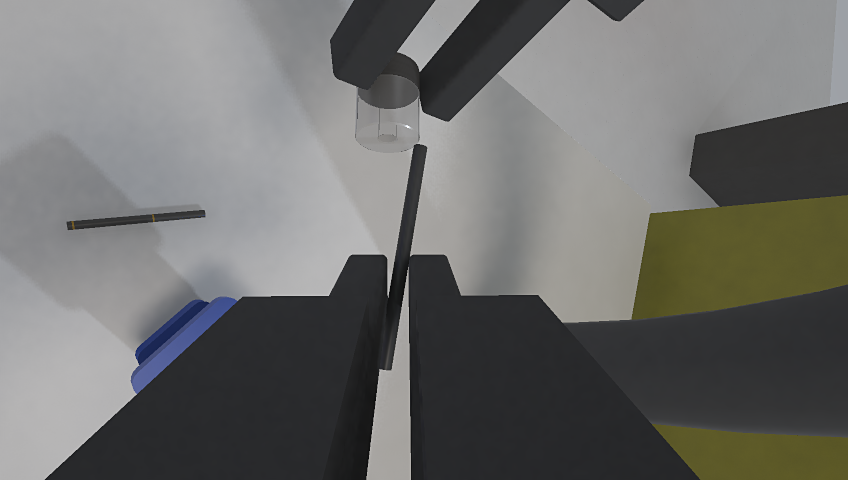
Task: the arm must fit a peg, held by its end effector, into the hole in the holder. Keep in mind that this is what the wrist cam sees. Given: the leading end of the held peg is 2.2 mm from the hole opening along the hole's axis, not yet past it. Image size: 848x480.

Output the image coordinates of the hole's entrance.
[387, 139]

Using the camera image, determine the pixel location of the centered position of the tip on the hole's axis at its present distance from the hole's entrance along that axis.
[387, 145]

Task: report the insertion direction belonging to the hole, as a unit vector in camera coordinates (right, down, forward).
[-0.01, -0.97, 0.26]

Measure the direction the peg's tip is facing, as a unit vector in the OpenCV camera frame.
[0.15, -0.97, 0.18]

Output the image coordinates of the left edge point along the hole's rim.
[378, 139]

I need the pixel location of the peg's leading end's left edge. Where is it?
[413, 145]

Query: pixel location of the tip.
[420, 147]

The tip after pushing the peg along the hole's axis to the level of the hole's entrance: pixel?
[420, 140]

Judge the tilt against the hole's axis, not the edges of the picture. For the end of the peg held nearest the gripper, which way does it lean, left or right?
left

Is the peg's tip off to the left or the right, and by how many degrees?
The right, 9°

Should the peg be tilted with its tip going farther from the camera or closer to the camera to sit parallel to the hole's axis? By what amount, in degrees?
Farther, 5 degrees

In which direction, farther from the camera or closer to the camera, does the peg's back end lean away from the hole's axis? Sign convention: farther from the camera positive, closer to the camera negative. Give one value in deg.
+5

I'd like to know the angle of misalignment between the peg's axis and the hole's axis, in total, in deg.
10 degrees
